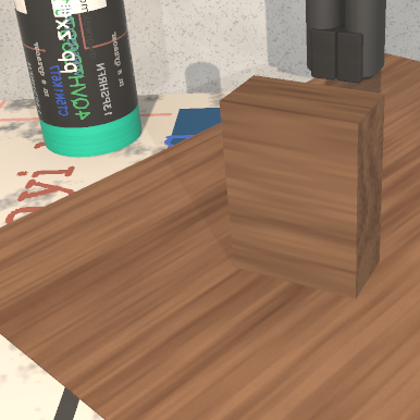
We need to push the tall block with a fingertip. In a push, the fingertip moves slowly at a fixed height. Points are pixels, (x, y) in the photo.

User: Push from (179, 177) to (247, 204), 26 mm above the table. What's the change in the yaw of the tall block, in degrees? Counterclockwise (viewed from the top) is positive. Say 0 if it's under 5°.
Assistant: 13
